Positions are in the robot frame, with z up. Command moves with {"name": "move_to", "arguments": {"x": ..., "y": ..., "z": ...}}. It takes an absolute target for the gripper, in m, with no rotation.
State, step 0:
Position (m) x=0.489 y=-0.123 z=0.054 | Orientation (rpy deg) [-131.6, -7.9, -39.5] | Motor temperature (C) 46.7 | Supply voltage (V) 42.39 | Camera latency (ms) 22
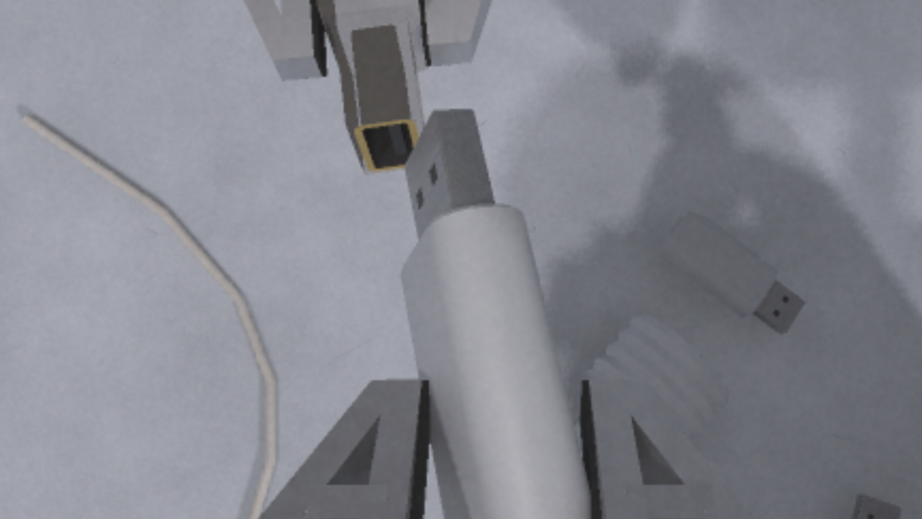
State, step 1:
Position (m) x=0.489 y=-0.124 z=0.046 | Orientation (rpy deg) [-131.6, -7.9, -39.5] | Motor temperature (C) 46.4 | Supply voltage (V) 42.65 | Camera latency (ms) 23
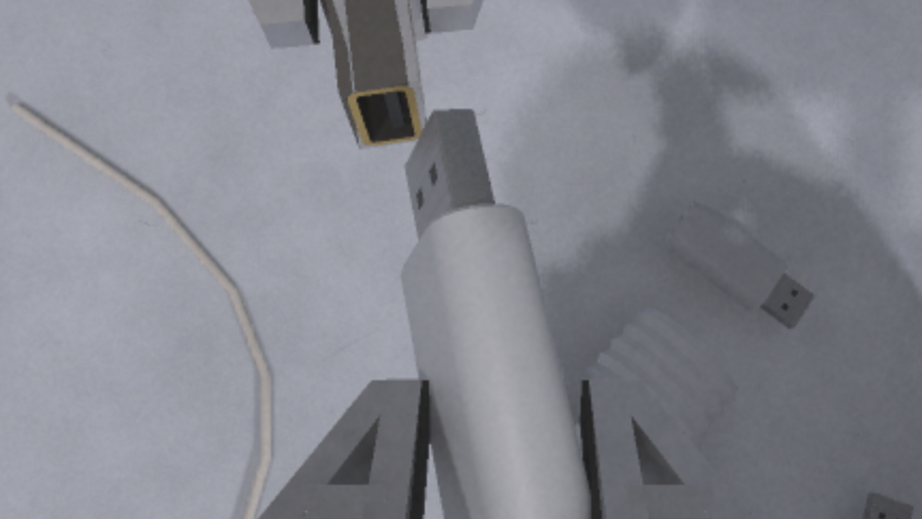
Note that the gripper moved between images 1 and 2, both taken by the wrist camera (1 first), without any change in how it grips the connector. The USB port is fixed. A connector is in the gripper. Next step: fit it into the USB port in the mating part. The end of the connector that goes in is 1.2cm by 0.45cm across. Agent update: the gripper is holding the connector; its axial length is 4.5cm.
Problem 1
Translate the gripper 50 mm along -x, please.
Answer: {"name": "move_to", "arguments": {"x": 0.439, "y": -0.124, "z": 0.046}}
